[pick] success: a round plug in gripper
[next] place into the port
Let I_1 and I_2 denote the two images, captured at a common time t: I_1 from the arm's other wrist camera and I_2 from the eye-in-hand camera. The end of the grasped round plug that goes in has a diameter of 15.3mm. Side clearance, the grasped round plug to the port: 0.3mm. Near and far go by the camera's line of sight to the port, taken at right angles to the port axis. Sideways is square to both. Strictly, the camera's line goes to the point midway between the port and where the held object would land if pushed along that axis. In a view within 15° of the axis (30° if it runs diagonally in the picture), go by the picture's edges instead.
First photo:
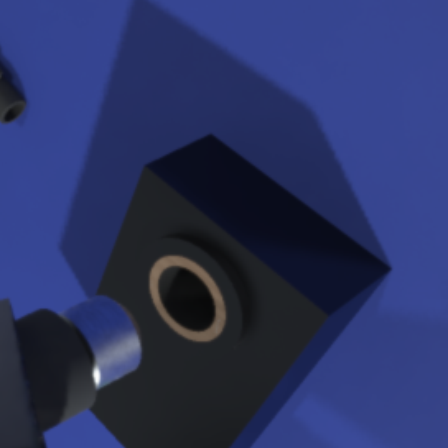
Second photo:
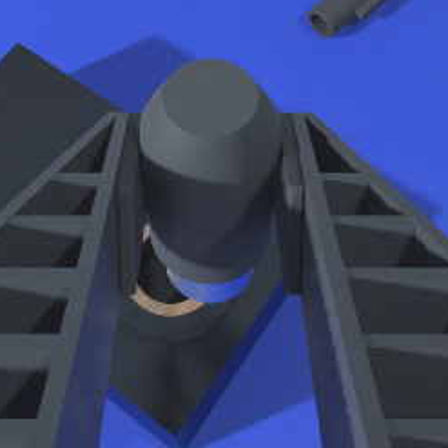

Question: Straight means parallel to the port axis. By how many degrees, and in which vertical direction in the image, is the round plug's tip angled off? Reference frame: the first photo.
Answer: 4.5° down

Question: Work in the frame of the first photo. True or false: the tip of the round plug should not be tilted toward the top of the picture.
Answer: False

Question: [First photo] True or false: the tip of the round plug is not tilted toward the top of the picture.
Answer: True

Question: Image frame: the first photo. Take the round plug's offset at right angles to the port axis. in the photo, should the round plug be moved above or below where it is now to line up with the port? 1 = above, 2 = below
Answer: 2

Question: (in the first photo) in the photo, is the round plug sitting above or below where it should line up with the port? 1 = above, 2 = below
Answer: 1

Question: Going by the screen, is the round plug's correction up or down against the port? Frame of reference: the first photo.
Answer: The correction is down on the screen.

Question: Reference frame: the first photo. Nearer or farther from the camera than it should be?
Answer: nearer

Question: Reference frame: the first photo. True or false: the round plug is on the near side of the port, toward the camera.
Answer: True

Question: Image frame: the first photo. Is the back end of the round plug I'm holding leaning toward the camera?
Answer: No.

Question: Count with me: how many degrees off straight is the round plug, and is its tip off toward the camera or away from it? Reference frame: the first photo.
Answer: 5.0 degrees, toward the camera.

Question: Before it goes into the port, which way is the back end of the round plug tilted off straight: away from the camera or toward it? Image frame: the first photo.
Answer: The back end is tilted 5.0° away from the camera.
